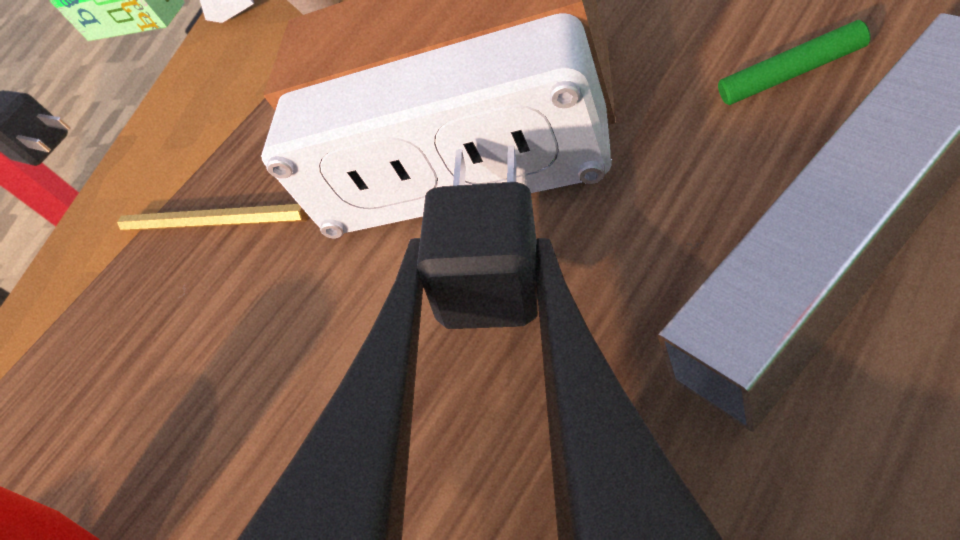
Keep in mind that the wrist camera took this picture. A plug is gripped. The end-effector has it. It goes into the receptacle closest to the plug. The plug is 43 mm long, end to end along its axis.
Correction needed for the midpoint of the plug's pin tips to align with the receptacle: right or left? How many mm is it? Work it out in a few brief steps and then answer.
Tip at (486, 155), receptacle at (496, 147)
Gap along the axis ≈ 5.4 mm
Pushed straight in, it lands at (487, 140)
Its miss has a component of 9.5 px left
Scale that way ≈ 3.98 px/mm
Offset = 9.5 / 3.98 = 2.4 mm
Answer: 2.4 mm right
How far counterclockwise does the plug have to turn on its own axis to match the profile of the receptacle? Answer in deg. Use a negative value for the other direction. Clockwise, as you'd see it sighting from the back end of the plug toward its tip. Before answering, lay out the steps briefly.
Across its tip, its midline runs from (458, 157) to (515, 153)
Matched to the receptacle, that would run from (459, 161) to (514, 149)
So it's rolled about 12° clockwise
Answer: +12
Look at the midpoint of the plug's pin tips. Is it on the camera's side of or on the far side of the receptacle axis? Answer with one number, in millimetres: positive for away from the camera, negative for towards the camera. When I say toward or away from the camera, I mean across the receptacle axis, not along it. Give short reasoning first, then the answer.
Tip at (486, 155), receptacle at (496, 147)
Gap along the axis ≈ 5.4 mm
Pushed straight in, it lands at (487, 140)
Its miss has a component of 7.0 px towards the camera
Scale that way ≈ 2.91 px/mm
Offset = 7.0 / 2.91 = 2.4 mm
Answer: -2.4
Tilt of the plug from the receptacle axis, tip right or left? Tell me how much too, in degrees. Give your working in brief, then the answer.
Tip at (486, 155)
30 mm back along its center line: (481, 253)
If it were straight, that would be at (481, 253)
The difference has a component of 0.0 px right
At about 4.54 px/mm, that's 0.0 / 4.54 = 0.0 mm
Its back end leans asin(0.0 / 30) = 0° that way
Answer: 0°
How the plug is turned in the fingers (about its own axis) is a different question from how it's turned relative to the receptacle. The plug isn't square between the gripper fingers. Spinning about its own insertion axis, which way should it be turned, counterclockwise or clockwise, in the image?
clockwise
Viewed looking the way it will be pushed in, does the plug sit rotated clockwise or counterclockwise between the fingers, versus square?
counterclockwise
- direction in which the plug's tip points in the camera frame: [0.04, -0.81, 0.58]
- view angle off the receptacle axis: 44°
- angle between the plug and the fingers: 15°
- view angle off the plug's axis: 45°
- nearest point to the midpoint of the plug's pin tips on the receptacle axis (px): (496, 162)
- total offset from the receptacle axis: 3.4 mm
